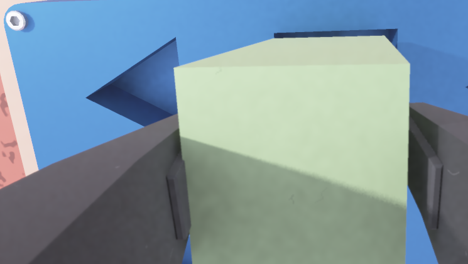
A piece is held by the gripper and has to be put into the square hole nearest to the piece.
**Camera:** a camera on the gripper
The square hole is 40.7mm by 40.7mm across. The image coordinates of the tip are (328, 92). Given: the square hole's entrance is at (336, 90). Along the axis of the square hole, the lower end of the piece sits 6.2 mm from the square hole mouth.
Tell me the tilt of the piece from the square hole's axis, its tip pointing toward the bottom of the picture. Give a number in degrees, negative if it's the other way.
+5
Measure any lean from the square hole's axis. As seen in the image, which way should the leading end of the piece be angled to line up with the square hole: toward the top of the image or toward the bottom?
top
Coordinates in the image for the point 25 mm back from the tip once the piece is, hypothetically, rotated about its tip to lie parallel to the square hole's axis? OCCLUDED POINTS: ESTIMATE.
(330, 115)
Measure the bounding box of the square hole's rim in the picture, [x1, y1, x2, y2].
[273, 28, 397, 147]
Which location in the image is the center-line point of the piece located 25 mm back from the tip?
(322, 107)
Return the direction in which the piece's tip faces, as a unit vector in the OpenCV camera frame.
[0.13, -0.23, 0.96]
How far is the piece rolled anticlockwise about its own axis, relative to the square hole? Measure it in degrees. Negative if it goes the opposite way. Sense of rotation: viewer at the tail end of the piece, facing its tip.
0
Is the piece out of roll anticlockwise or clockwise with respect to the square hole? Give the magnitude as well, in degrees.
0°
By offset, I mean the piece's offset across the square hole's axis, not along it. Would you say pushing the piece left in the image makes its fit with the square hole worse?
Yes
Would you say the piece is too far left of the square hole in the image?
Yes
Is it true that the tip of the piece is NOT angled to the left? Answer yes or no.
yes
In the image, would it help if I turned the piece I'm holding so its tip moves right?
No
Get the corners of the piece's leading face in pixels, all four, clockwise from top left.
(273, 38), (384, 35), (383, 144), (277, 143)
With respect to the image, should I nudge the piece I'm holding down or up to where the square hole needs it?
down
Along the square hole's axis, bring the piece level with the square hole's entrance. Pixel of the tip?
(328, 87)
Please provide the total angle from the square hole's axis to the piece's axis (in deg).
7
